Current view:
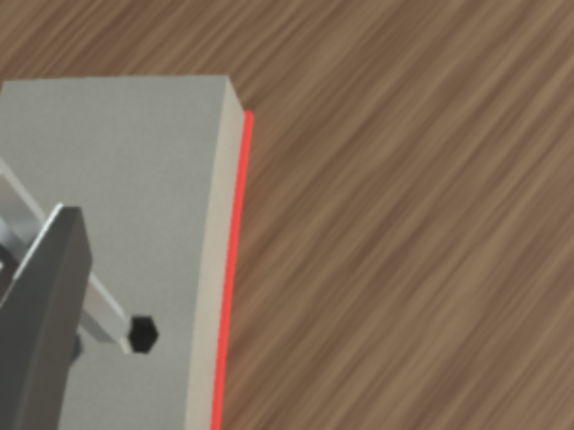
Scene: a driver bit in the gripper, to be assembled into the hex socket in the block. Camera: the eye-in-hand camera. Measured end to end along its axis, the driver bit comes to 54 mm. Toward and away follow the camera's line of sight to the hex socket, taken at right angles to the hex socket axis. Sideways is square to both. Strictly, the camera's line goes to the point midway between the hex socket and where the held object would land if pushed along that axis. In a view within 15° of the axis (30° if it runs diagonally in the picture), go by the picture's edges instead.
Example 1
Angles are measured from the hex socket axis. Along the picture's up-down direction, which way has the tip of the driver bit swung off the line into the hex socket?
Downward

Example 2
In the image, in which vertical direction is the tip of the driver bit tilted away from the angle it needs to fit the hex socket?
Down

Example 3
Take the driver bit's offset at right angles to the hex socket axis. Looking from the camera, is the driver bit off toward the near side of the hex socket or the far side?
Far side
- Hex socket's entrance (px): (138, 334)
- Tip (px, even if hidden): (111, 326)
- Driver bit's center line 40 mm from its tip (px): (20, 224)
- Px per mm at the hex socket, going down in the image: 5.6
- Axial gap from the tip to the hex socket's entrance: 7.0 mm
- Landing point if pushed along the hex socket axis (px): (124, 334)
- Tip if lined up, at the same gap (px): (125, 327)
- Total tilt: 8°
